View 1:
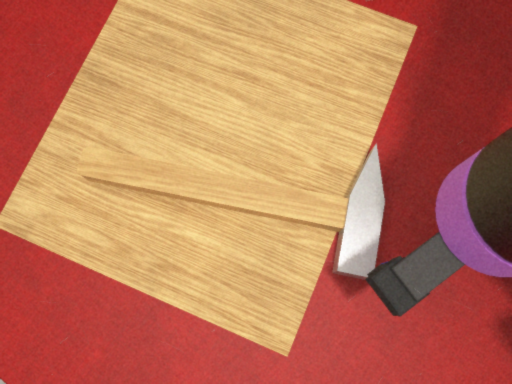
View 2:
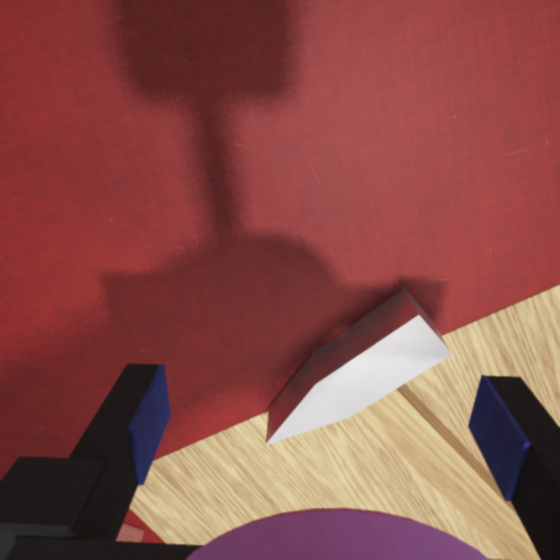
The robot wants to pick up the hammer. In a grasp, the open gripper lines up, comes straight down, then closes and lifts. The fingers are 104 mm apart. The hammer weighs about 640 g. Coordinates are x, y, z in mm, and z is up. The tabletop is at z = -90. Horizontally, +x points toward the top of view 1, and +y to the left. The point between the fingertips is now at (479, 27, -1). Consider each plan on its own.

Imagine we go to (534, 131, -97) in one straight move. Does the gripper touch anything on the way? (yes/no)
yes

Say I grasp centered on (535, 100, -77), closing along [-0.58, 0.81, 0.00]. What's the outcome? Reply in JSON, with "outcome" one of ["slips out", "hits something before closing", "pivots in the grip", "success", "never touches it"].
{"outcome": "hits something before closing"}

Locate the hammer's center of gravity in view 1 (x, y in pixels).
(342, 218)

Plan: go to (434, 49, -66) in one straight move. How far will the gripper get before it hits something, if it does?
All the way
